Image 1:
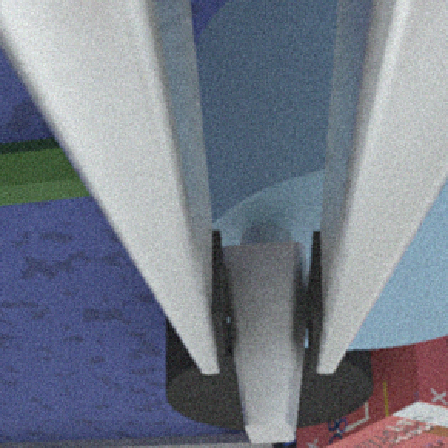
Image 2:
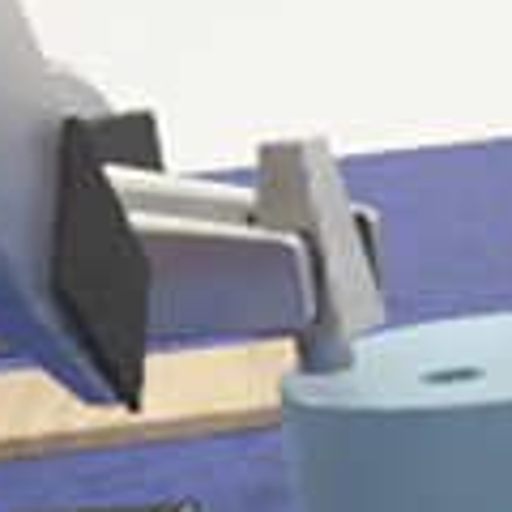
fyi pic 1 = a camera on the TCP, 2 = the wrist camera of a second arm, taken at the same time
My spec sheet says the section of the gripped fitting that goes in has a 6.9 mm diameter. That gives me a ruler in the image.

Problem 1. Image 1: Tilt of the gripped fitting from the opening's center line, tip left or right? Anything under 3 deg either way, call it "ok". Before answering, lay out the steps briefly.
Tip at (266, 237)
20 mm back along its center line: (269, 377)
If it were straight, that would be at (271, 376)
The difference has a component of 2.4 px left
At about 7.98 px/mm, that's 2.4 / 7.98 = 0.3 mm
Its tail end leans asin(0.3 / 20) = 1° that way, so its tip points right
Final answer: ok

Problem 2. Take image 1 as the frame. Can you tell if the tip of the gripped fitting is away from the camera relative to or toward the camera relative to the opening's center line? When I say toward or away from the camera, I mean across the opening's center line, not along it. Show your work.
Image 1: tip at (266, 237), opening at (294, 284)
Image 2: tip at (326, 368), opening at (452, 375)
Let g be the gap along the axis, d the offset away from image 1's camera, and s the offset to the right in image 1
s ≈ -3.7 mm
In image 1 it looks -6.3 mm out along the axis: 0.87 g + 0.49 d + 0.01 s = -6.3
In image 2 it looks -14.9 mm across the axis (right is positive): 0.83 d + 0.55 s = -14.9
Solving: g = 1.5 mm, d = -15.5 mm
Final answer: Toward
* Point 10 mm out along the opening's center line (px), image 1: (297, 345)
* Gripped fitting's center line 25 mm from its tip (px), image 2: (295, 160)
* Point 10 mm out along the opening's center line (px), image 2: (441, 292)
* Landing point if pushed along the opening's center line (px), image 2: (328, 380)
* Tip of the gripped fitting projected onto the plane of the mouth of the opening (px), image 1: (265, 227)
